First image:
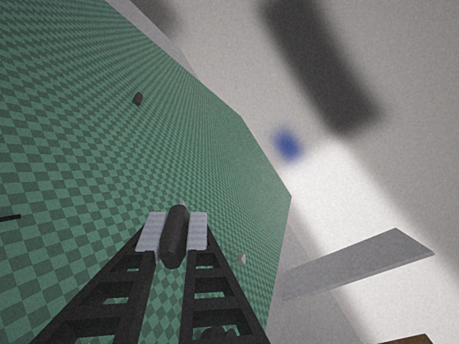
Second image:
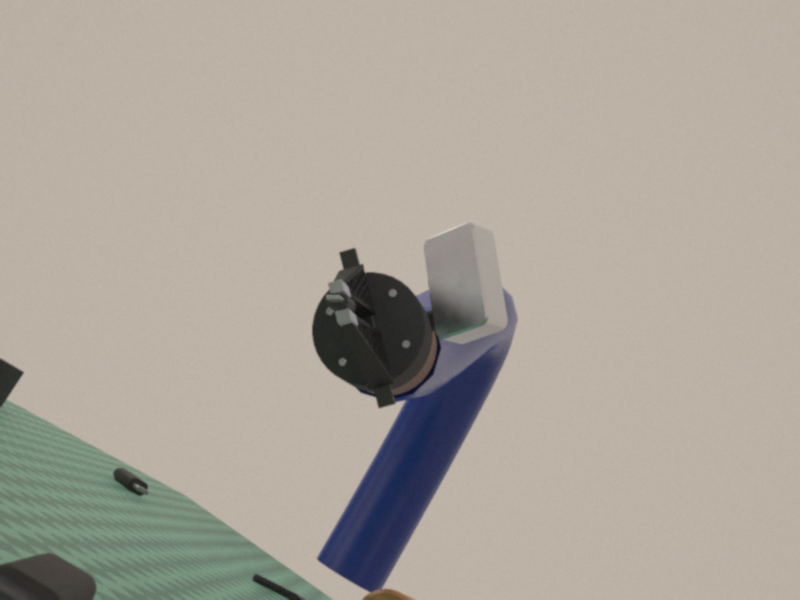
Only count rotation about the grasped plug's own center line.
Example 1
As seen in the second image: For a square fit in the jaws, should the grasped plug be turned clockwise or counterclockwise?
counterclockwise
